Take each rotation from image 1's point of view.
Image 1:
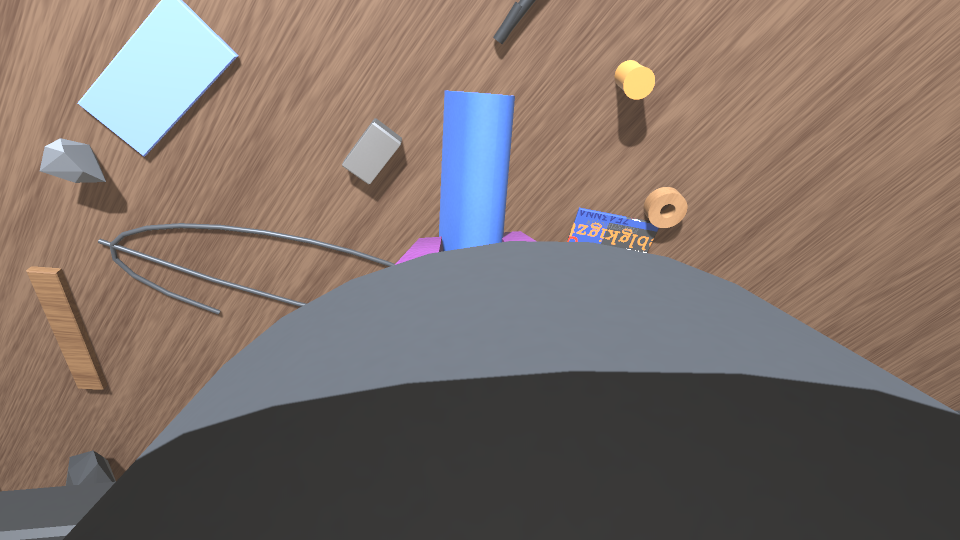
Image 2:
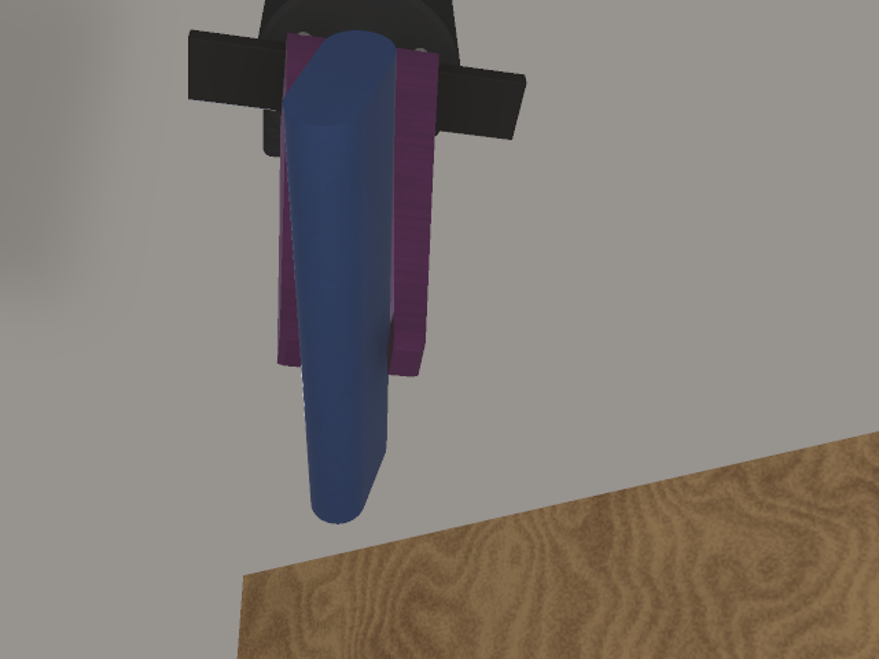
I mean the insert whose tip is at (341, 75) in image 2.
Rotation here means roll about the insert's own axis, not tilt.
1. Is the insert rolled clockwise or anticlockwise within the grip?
Anticlockwise

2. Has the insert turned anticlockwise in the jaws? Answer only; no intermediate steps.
Yes
